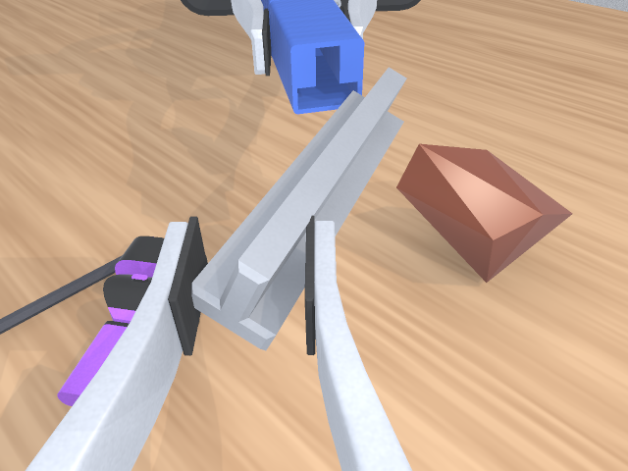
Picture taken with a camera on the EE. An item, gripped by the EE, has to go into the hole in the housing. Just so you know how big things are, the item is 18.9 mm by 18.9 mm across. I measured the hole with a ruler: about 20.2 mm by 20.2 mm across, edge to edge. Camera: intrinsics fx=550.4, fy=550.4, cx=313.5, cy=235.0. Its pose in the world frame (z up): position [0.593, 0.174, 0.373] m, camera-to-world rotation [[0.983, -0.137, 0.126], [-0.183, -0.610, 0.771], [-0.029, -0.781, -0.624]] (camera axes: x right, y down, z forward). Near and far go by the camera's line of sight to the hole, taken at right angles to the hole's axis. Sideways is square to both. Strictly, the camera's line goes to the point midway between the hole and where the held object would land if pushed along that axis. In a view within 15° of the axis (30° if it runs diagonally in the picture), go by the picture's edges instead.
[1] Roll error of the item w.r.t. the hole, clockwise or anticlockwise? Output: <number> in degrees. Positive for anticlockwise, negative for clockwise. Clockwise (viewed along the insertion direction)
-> -24
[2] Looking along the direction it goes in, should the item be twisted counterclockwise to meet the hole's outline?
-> Yes.
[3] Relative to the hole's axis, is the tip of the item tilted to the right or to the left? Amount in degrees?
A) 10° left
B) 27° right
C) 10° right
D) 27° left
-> B
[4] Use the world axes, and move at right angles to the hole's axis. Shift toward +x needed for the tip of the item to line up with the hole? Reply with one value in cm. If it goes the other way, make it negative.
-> -1.53
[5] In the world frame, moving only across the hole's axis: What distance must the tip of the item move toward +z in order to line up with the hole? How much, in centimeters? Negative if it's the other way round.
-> 0.25
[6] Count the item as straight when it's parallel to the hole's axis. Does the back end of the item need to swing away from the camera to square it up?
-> Yes
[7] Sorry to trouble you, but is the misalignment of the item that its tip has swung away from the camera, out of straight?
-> Yes
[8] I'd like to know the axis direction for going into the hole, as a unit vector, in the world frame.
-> [-0.03, 1.00, 0.05]
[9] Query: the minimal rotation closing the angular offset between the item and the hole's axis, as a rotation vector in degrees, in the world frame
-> [3, -2, 34]
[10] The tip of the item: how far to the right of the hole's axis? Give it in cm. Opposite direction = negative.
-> 1.20
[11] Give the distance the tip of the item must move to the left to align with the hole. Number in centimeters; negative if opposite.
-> 1.20
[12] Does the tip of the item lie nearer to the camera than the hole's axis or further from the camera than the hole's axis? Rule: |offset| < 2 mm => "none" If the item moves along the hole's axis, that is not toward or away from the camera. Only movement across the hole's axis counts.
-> further
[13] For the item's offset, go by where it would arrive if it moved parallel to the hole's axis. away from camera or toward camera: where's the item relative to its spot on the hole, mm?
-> away from camera, 9.9 mm
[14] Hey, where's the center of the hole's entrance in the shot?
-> (327, 77)
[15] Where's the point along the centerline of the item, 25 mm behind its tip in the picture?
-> (359, 131)
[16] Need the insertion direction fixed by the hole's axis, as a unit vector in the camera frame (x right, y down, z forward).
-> [-0.22, -0.64, 0.74]
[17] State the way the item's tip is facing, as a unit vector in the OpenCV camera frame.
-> [0.37, -0.58, 0.73]
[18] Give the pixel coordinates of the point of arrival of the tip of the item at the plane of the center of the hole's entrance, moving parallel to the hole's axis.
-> (373, 79)
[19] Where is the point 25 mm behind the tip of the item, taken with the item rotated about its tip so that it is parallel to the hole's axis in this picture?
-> (412, 136)
